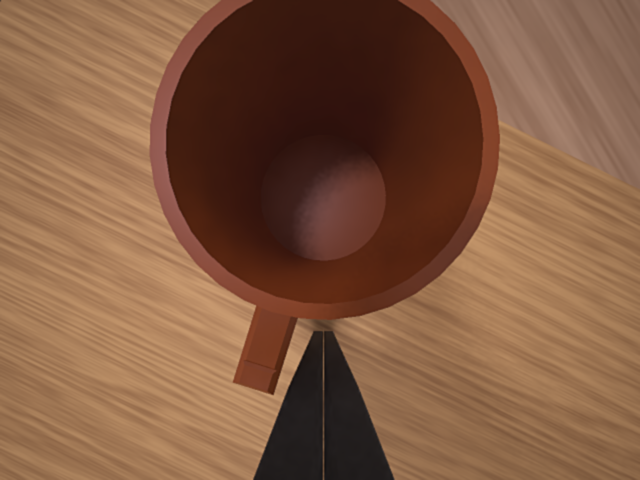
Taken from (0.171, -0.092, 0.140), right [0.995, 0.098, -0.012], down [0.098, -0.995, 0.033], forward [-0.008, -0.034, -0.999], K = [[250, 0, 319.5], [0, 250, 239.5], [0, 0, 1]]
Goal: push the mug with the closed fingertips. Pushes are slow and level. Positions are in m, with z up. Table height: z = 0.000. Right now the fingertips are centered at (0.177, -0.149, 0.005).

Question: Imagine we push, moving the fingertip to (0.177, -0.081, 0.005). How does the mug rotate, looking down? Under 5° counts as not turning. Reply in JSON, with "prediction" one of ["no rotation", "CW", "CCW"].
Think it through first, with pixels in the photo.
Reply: The push goes from (323, 335) to (334, 213).
In the photo, it goes mostly up.
The center of mass is at (318, 201). Projected to the push's height, it's at (319, 209).
The push's line passes right of the center of mass.
Pushing up, right of the center of mass, turns it counterclockwise.
Answer: {"prediction": "CCW"}

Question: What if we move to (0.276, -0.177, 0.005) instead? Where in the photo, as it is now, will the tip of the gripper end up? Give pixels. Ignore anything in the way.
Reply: (496, 404)
